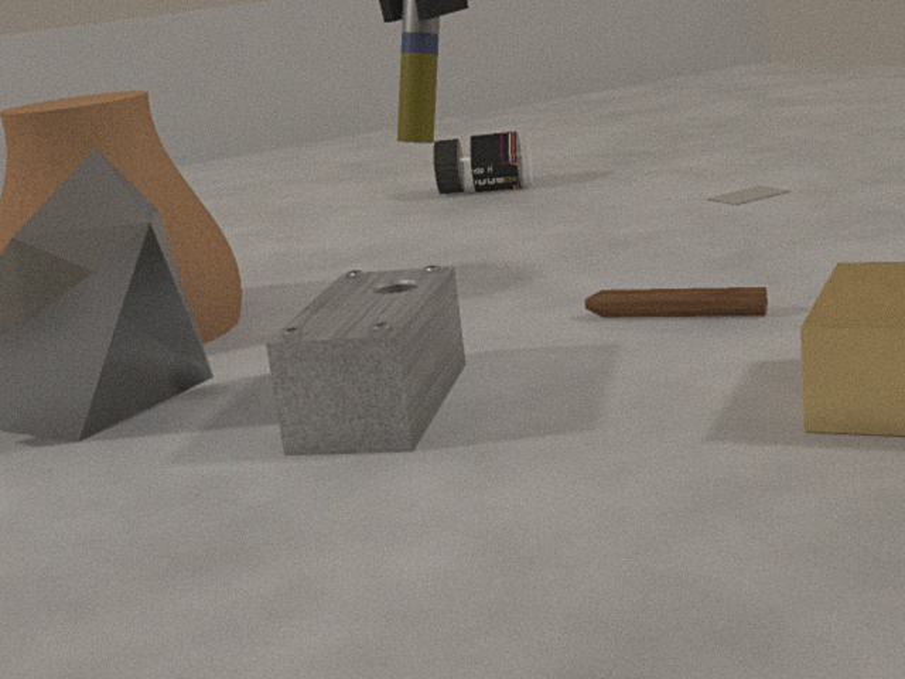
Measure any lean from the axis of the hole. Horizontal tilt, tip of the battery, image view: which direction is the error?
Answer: Left
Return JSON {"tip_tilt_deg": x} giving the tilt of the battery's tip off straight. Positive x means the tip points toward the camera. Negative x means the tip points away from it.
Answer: {"tip_tilt_deg": 8.8}
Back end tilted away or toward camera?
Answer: away
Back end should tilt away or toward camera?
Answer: toward
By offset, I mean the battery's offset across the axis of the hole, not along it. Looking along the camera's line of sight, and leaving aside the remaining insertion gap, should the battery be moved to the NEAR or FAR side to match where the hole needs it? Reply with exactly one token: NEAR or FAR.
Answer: NEAR
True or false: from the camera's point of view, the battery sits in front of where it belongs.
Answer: False
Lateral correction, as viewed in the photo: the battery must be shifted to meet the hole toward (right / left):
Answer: Left
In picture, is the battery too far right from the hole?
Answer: Yes
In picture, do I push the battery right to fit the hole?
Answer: No
